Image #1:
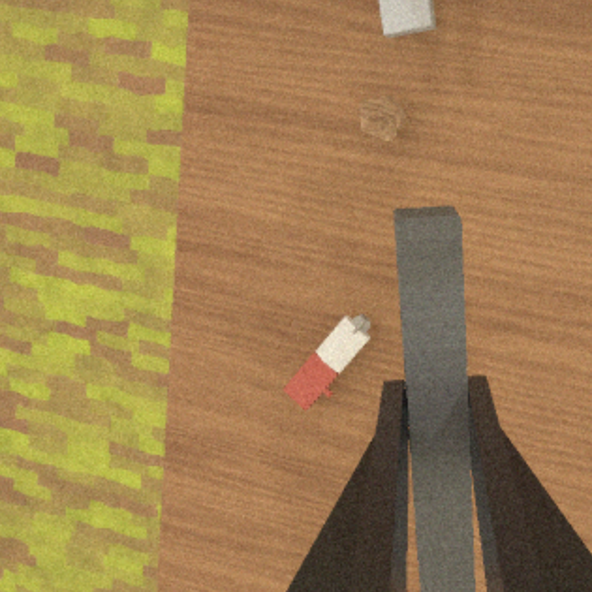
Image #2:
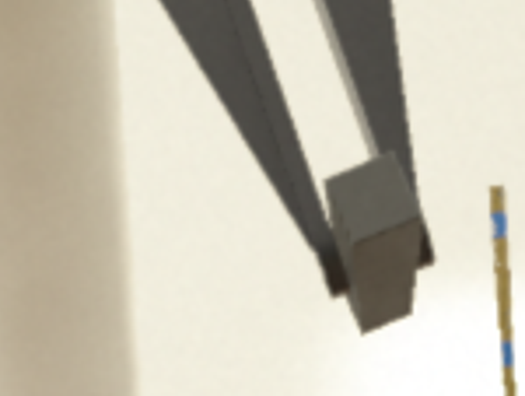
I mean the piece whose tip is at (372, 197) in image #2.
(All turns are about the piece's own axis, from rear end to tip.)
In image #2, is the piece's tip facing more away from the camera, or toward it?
toward
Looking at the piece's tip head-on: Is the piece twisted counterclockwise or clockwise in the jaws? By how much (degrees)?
3.7 degrees counterclockwise
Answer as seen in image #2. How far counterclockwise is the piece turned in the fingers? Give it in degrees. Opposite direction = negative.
+3.7
